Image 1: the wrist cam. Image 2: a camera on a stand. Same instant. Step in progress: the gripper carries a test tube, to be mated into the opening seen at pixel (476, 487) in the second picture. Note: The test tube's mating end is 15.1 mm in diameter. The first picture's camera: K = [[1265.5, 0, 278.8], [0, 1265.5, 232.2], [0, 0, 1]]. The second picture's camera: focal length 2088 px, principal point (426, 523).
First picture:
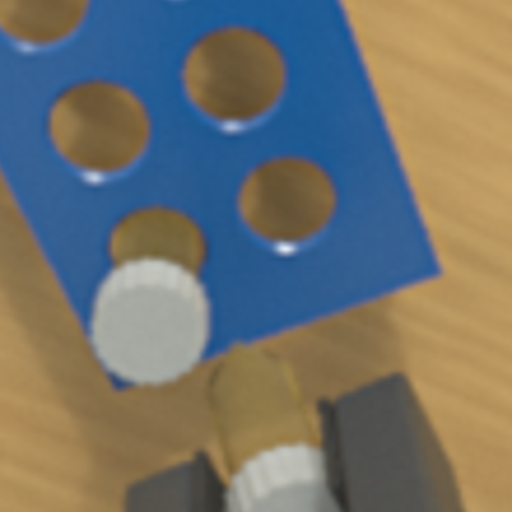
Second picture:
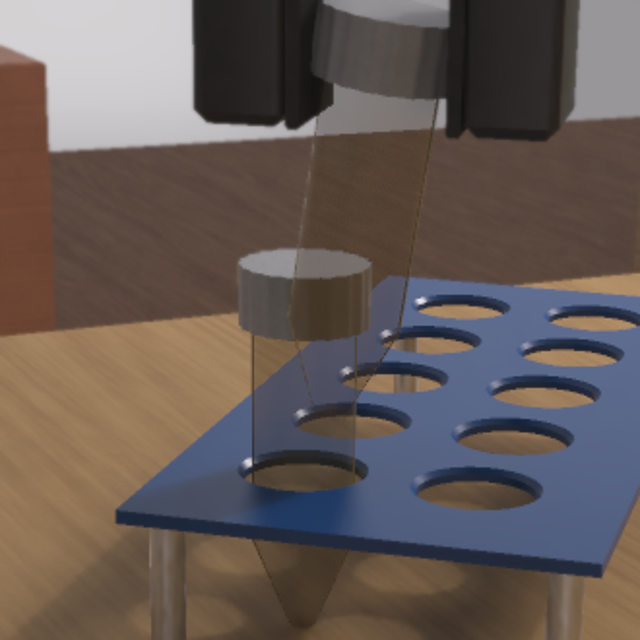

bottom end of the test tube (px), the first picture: (238, 351)
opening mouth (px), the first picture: (287, 204)
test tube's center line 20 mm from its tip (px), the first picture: (257, 408)
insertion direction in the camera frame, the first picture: [-0.04, -0.42, 0.91]
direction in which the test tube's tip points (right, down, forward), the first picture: [-0.19, -0.39, 0.90]
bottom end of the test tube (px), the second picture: (329, 417)
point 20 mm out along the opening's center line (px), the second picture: (481, 353)
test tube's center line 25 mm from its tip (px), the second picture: (357, 240)
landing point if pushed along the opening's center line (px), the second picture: (328, 515)
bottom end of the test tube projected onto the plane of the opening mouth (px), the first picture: (237, 314)
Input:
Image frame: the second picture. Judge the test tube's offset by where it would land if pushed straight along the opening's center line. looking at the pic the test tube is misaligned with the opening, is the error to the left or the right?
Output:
to the left
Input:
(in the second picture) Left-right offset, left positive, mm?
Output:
20.9 mm
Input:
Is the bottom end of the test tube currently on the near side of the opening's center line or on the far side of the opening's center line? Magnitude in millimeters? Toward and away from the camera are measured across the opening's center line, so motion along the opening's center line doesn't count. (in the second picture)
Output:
13.2 mm to the near side
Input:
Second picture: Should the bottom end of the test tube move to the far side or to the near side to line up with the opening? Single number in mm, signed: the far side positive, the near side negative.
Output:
+13.2
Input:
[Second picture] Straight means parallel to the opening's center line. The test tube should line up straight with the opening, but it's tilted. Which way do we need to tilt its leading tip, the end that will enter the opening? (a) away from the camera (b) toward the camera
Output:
b
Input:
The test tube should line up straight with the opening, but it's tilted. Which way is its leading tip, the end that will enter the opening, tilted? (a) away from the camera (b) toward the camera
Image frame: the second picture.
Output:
a
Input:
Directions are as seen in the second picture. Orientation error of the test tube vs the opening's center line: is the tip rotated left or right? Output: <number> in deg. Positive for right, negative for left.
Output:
-7.9
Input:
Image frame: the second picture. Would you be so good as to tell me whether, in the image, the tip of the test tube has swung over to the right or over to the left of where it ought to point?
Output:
It has swung 7.9° over to the left.
